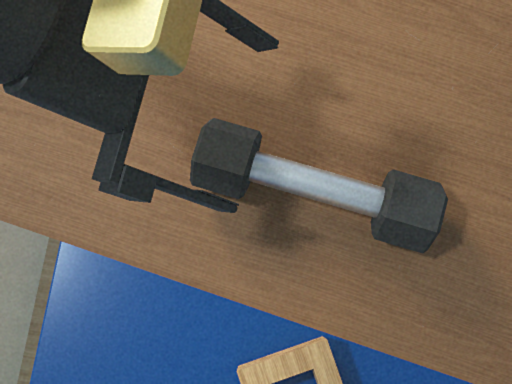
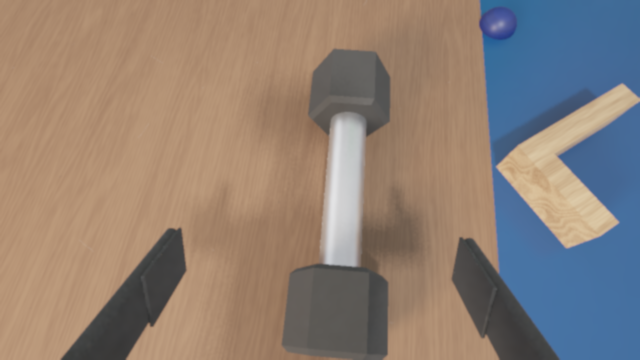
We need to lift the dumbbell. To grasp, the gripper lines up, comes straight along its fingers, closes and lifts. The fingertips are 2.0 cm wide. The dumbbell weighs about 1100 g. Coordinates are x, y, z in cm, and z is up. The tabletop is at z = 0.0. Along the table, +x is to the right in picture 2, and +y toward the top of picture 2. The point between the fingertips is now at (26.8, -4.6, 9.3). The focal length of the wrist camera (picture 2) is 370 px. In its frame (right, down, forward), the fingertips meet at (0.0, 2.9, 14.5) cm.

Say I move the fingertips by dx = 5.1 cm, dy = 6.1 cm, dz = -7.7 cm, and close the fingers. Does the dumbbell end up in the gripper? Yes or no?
Yes

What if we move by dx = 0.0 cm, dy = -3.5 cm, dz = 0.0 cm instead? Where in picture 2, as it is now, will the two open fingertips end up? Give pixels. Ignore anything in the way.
(169, 348) and (469, 358)
